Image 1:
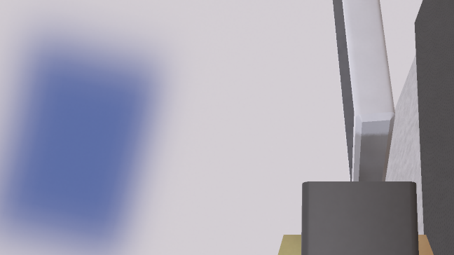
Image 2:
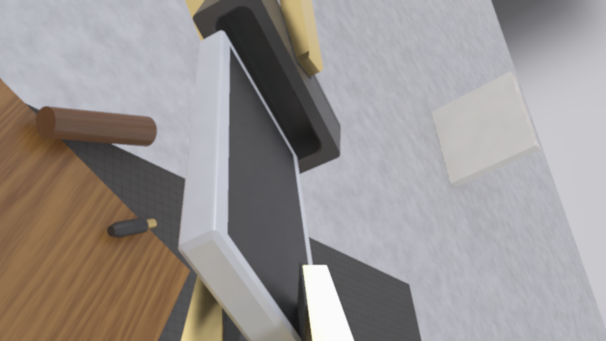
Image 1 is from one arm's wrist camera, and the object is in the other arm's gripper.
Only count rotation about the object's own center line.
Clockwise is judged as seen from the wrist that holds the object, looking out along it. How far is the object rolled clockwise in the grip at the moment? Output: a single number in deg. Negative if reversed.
-29
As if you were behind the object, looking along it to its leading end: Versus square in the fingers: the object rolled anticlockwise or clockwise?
Anticlockwise
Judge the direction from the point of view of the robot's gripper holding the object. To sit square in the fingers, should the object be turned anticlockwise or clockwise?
Clockwise
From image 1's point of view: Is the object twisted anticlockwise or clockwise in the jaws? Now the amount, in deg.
Clockwise, 29 degrees
